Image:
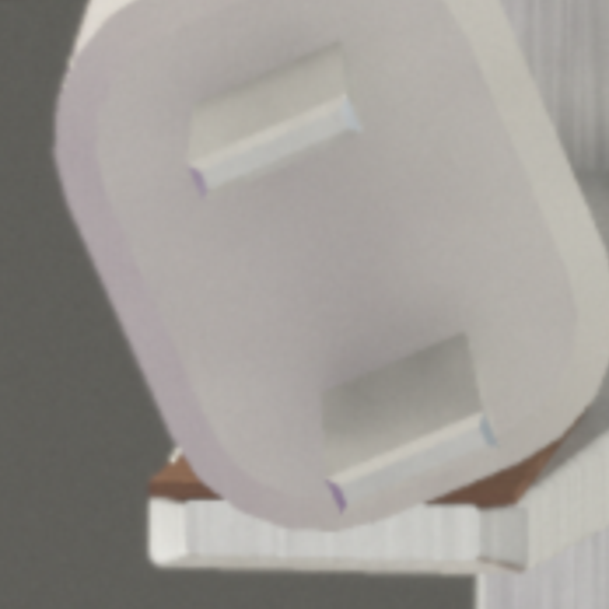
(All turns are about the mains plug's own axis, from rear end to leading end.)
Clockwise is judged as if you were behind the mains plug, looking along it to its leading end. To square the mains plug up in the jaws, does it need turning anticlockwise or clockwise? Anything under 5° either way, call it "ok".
Anticlockwise
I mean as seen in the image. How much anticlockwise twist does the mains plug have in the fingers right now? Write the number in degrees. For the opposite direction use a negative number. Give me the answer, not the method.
23
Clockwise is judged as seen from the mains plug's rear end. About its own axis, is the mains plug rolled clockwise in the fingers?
Yes
